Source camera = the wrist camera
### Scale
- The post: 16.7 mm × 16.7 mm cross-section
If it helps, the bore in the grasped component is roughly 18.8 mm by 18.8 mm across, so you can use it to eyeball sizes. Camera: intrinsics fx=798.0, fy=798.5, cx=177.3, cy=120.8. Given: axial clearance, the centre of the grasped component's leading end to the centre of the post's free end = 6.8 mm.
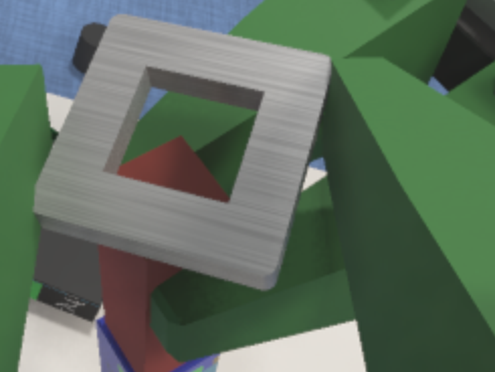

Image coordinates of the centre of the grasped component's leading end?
(188, 150)
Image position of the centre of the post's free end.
(165, 195)
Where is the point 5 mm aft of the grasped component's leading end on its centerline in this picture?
(185, 134)
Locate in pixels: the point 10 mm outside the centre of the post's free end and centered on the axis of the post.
(166, 159)
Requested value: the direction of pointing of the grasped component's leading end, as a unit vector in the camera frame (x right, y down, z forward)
[0.11, 0.50, 0.86]
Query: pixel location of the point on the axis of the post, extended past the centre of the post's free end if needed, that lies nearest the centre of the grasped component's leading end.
(166, 171)
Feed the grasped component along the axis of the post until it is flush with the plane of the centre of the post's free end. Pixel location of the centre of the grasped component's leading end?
(186, 174)
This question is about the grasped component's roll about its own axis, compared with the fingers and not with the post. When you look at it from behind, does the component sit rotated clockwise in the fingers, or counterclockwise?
clockwise
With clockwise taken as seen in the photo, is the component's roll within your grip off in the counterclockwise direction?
No
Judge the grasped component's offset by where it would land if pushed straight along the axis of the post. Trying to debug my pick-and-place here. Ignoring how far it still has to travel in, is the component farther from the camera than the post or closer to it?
Farther
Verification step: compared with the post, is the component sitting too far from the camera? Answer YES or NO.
YES
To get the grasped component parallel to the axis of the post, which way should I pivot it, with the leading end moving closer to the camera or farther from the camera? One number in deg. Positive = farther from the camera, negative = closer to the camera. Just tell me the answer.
-6.2
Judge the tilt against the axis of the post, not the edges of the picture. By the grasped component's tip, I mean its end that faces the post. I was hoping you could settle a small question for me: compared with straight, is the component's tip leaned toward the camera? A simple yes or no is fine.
No
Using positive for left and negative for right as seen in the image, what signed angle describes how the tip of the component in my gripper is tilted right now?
-8.0°
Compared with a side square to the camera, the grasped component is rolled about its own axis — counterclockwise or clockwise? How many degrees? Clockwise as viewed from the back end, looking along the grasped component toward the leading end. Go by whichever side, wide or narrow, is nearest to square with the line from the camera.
27.9° clockwise
